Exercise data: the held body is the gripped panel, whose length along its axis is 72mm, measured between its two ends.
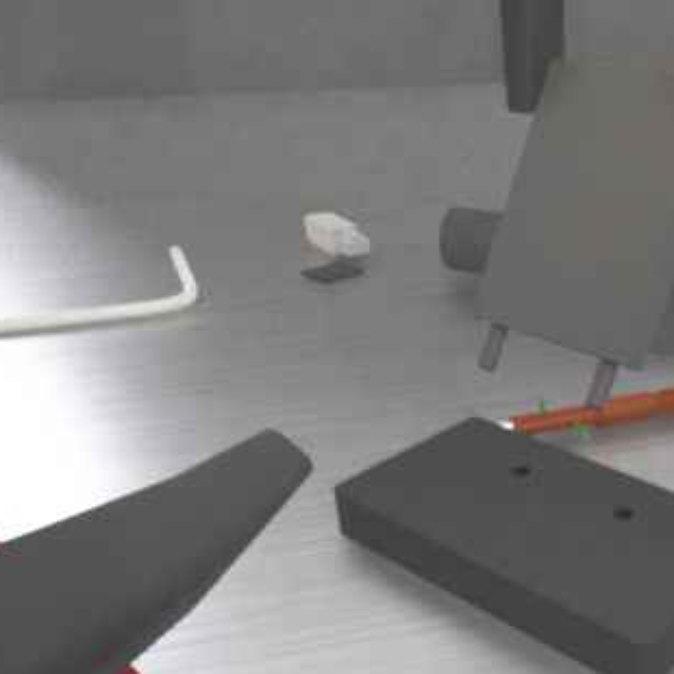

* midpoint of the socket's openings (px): (569, 491)
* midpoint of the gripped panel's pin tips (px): (537, 388)
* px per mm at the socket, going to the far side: 2.1
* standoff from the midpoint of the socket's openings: 28 mm
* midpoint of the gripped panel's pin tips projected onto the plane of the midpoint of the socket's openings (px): (538, 492)
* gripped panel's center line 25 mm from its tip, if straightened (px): (536, 283)
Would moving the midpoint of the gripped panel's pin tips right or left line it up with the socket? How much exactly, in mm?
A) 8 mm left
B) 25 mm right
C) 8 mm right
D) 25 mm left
C
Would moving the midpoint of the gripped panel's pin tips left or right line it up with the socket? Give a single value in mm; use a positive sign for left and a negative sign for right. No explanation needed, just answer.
-8
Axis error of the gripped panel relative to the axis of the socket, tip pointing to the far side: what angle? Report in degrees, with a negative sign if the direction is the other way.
-23
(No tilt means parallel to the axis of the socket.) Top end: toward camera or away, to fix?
toward
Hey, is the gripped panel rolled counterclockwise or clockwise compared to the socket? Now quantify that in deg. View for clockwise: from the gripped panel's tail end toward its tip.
0 deg
